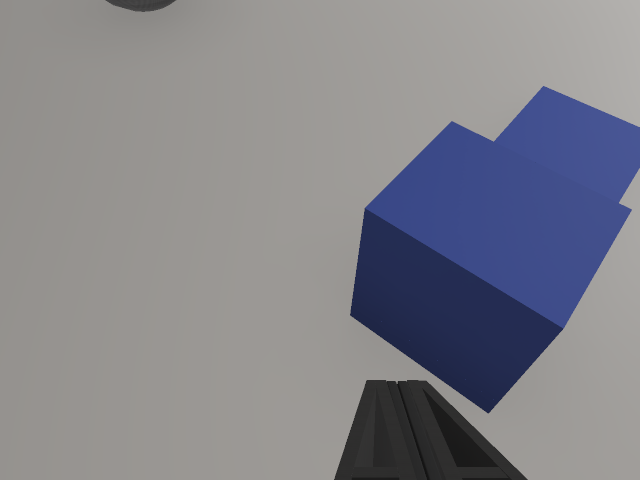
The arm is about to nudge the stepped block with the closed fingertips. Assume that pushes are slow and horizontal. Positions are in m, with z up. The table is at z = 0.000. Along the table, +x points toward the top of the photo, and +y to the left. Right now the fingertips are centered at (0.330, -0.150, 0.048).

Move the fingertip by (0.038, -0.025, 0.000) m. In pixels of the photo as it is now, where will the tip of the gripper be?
(482, 260)

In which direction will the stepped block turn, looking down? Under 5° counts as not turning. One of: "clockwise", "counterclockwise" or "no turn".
no turn
